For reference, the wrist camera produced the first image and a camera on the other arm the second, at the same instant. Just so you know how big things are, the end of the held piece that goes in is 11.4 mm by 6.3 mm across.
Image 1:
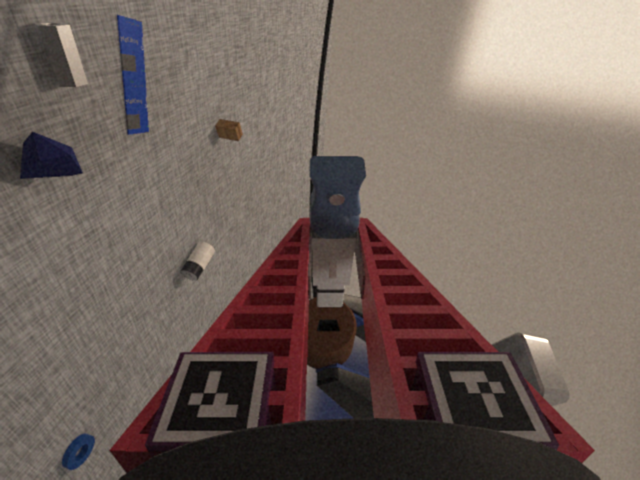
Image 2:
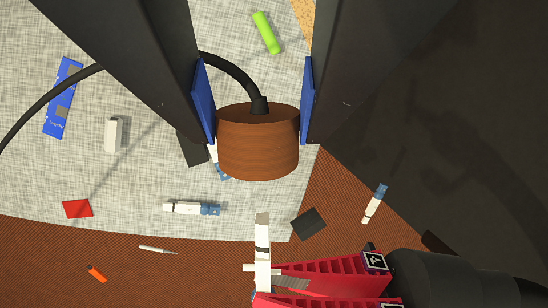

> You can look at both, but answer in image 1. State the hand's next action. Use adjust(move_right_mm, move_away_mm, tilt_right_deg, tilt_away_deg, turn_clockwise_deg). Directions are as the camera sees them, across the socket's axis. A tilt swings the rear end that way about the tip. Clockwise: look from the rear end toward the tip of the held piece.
adjust(-0.1, 0.1, 0, 0, 0)
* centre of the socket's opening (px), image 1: [328, 325]
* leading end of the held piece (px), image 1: [329, 300]
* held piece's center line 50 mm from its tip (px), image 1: [333, 229]
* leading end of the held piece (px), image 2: [262, 218]
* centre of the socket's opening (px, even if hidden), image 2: [260, 166]
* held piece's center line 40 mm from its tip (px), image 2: [263, 279]
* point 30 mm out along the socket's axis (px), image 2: [262, 225]
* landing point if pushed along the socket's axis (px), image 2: [260, 166]
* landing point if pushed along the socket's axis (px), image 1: [328, 325]
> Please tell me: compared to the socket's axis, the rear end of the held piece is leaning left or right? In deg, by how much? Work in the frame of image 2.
0°
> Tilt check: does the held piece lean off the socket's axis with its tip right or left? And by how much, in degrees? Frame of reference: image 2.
0°
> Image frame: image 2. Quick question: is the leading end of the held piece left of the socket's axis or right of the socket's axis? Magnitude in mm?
0 mm
